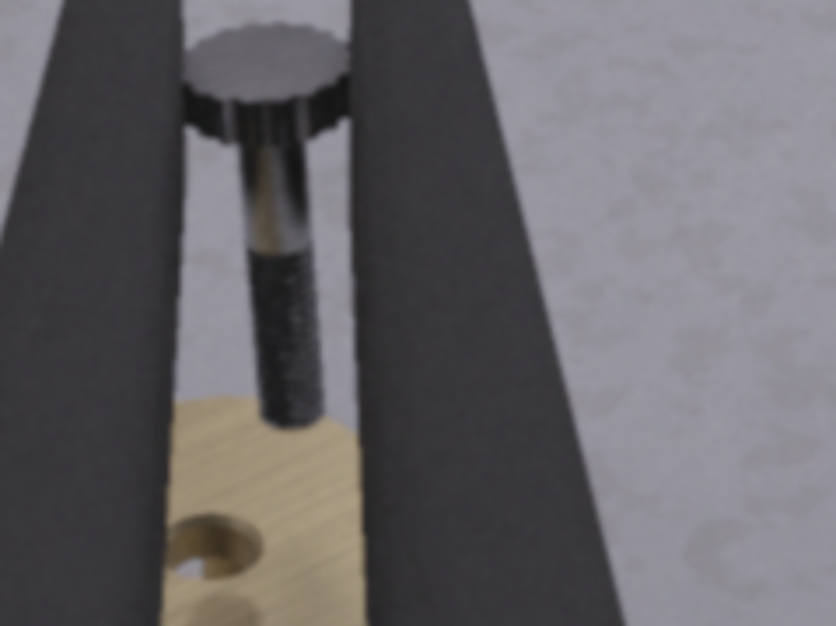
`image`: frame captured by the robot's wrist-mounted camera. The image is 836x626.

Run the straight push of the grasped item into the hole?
No. Swing the grasped item's rear end 3.8° right, pivoting on its tip. Move the grasped item 4.7 mm left and 4.0 mm toward the camera. Then push it straight in.
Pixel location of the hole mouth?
[210, 546]
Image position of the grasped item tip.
[292, 414]
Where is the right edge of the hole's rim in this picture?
[256, 545]
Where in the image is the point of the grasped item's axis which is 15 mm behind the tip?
[274, 184]
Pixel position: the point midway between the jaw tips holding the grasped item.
[266, 87]
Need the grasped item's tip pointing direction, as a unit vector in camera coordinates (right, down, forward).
[0.07, 0.92, 0.39]
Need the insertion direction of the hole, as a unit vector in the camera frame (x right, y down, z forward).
[0.00, 0.91, 0.42]
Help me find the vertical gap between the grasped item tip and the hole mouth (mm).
6.1
